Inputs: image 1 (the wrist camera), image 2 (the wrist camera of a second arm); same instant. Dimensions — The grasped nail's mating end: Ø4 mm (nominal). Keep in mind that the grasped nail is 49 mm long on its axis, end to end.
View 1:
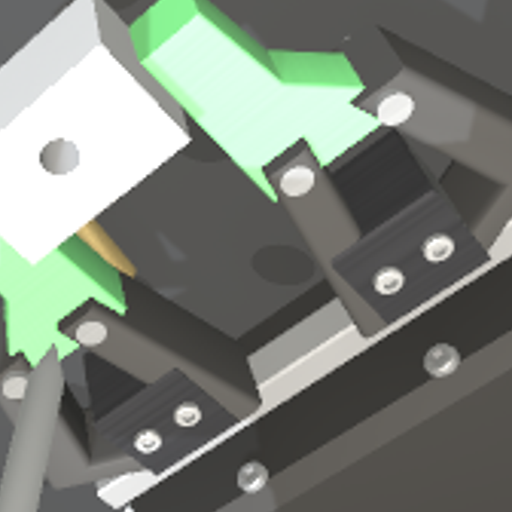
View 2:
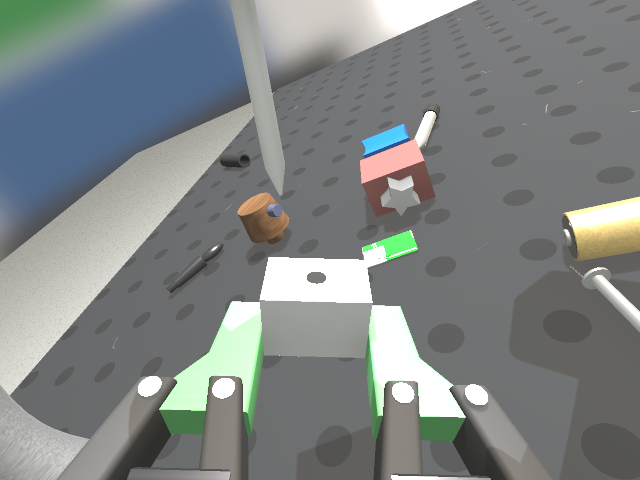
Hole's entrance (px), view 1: (60, 160)
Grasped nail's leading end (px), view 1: (54, 345)
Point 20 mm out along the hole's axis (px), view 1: (67, 246)
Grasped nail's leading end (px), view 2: (280, 194)
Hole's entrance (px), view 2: (316, 275)
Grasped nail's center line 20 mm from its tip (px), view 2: (260, 90)
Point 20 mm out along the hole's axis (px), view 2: (318, 205)
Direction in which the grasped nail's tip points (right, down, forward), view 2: [0.14, 0.88, 0.46]
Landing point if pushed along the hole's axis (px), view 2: (283, 289)
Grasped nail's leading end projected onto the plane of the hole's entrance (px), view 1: (47, 227)

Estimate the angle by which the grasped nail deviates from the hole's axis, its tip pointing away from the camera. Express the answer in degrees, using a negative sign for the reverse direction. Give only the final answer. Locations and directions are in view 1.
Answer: -2

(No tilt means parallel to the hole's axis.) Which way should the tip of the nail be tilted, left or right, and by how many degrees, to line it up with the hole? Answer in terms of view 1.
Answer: Left, 11 degrees

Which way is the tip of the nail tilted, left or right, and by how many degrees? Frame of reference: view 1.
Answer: Right, 11 degrees

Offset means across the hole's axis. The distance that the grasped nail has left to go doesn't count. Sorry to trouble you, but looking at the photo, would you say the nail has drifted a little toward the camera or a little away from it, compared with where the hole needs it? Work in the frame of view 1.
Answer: away

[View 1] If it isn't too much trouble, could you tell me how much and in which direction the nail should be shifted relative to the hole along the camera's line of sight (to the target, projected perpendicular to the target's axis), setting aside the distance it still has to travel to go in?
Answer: 9.5 mm toward the camera

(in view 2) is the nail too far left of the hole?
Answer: yes

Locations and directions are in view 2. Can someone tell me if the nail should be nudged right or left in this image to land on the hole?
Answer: It should be nudged right.

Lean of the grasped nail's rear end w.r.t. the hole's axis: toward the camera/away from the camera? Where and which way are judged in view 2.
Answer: Away

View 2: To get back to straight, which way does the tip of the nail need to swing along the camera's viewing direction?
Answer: Away from the camera
